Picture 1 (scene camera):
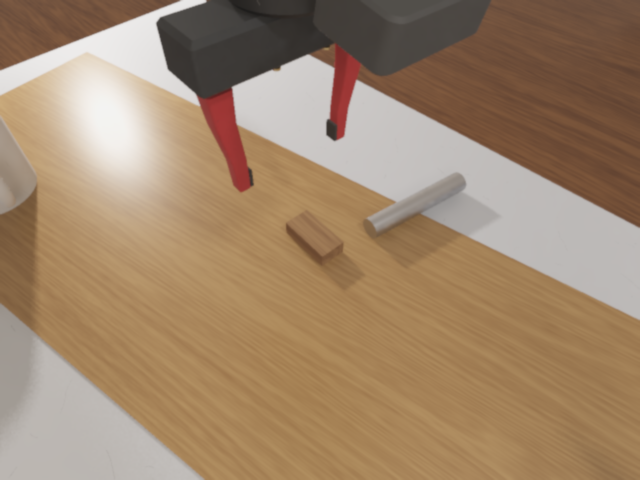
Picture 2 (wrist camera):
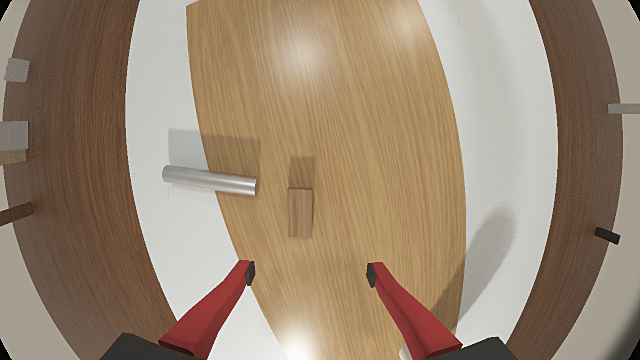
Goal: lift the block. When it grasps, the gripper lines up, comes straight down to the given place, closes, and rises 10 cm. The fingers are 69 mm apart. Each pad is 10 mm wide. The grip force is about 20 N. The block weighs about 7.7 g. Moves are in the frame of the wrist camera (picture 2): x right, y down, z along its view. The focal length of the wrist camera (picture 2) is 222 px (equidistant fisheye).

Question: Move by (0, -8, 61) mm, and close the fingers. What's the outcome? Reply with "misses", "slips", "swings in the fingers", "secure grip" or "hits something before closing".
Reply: misses

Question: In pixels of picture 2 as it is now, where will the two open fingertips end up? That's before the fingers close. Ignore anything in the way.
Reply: (273, 232) and (352, 233)

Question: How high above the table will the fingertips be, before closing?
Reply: 25 mm
